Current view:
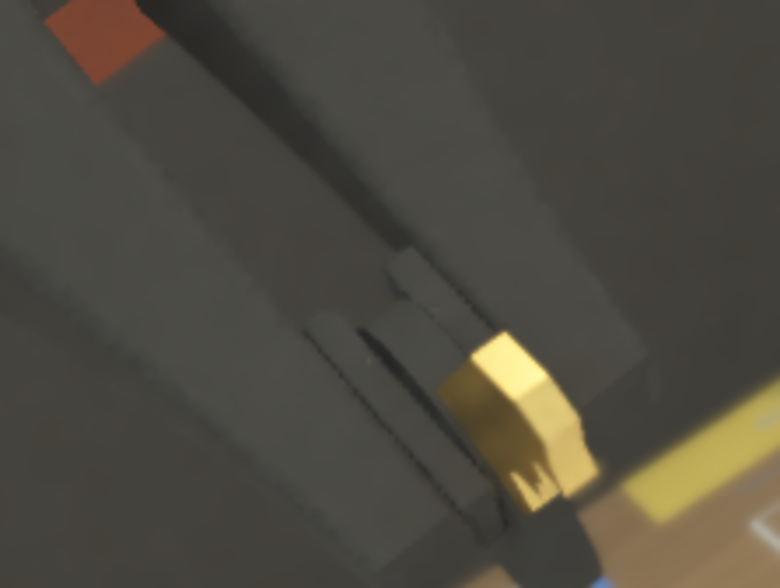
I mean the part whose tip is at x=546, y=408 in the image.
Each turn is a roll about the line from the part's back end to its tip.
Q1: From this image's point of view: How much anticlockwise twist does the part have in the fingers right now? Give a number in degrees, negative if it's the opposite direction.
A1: -3
